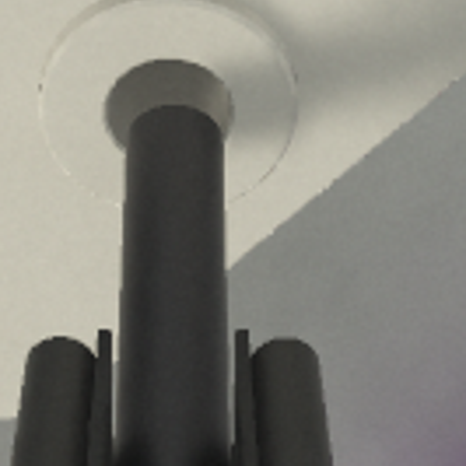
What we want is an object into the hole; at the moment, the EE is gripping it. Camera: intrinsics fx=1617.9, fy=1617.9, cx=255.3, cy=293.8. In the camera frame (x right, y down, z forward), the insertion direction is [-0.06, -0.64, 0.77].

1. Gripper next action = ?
Tilt the object's back end 5.5 deg toward the camera, pivoting on its tip. Then push it straight in.
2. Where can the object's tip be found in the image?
(174, 142)
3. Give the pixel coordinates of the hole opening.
(168, 114)
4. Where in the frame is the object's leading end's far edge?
(175, 179)
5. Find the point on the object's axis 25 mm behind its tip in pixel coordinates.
(172, 409)
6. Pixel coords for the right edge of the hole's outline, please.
(231, 113)
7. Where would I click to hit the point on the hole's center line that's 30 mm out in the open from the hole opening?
(176, 399)
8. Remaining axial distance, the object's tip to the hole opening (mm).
3 mm
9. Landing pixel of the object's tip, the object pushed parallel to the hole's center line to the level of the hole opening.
(173, 117)
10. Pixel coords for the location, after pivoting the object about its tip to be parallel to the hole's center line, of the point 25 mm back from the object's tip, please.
(181, 381)
